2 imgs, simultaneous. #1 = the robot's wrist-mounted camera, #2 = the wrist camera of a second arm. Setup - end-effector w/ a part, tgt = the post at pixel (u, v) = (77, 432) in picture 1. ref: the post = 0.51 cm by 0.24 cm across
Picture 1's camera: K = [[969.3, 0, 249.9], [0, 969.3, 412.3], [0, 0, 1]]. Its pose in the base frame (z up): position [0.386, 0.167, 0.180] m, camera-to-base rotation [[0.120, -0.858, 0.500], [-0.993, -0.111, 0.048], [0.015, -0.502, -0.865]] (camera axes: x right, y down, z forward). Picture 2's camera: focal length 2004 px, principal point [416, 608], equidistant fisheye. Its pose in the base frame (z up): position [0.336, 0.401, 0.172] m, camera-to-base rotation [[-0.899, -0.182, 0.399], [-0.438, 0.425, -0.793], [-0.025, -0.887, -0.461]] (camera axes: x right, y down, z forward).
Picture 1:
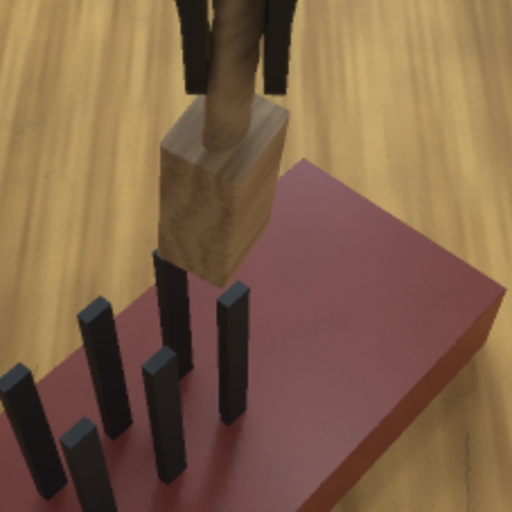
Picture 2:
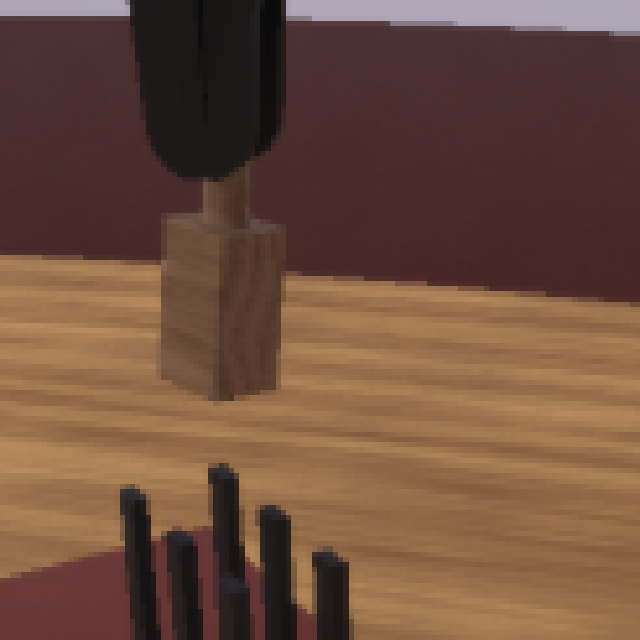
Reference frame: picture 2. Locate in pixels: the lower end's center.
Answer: [217, 383]
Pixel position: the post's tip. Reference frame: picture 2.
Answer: [329, 557]
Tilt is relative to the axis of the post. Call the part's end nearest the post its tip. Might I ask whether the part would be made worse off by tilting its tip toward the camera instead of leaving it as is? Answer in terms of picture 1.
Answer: No
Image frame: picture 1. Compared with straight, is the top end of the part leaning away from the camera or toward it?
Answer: Toward
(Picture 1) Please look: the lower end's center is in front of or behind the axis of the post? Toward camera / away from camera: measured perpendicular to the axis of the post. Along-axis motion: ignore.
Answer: Behind
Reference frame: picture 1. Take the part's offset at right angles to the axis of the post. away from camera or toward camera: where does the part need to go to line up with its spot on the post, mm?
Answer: toward camera, 20.1 mm
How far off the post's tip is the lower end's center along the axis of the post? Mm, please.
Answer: 14.5 mm
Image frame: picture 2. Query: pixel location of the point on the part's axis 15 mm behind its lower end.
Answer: [222, 279]
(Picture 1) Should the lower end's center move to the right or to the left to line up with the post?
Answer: Left
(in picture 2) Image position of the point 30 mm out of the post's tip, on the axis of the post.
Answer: [319, 338]
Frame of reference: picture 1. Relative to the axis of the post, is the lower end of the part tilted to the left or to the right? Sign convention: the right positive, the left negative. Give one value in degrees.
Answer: -4
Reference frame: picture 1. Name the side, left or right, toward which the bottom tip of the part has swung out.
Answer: left
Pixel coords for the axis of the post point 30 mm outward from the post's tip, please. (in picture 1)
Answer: [41, 307]
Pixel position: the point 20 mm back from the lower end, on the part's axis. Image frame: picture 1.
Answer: [224, 144]
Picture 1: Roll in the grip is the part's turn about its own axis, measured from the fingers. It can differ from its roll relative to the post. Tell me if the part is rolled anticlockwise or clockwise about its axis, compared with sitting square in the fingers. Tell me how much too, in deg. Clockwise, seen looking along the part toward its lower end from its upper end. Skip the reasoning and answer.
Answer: Clockwise, 29°
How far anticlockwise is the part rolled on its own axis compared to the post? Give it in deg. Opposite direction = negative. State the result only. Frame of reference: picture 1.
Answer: 13
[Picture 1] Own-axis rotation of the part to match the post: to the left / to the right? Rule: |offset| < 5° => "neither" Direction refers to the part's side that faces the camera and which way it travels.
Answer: Left
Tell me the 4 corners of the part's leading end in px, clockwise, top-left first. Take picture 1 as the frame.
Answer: [204, 190], [270, 223], [224, 291], [155, 255]
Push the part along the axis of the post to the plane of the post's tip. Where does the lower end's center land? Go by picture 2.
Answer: [224, 479]
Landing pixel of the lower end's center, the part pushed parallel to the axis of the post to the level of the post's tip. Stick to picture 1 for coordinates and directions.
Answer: [215, 300]
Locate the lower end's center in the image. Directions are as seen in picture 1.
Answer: [213, 239]
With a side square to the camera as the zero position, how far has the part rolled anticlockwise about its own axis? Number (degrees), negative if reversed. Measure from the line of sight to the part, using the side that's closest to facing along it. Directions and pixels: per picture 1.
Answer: -24
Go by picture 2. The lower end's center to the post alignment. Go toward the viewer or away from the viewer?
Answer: Toward
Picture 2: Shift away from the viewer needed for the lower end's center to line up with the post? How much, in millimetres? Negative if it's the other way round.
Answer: -27.3
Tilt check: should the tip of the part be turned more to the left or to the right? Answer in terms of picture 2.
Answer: right
